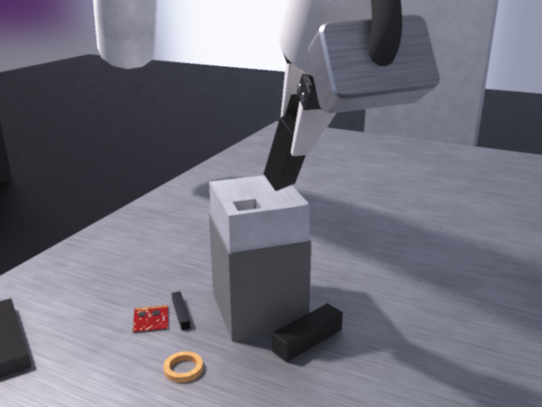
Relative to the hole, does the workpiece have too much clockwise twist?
No.

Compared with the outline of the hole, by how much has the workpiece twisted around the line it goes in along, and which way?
Anticlockwise, 18°.

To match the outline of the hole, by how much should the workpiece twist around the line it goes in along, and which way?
Clockwise, 18°.

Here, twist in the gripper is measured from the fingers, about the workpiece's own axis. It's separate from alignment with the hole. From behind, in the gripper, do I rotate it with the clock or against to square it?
with

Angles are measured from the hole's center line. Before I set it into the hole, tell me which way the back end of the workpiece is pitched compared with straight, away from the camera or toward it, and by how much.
Toward the camera by 32°

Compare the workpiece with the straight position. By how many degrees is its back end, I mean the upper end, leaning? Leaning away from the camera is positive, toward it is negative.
-32°

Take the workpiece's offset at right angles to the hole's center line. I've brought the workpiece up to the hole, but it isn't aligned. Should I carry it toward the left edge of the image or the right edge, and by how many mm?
The left edge, 28.6 mm

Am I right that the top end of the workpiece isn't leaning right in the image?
No

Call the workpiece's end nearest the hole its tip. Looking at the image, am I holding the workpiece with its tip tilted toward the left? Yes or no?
Yes

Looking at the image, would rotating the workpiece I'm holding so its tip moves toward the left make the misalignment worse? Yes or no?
Yes
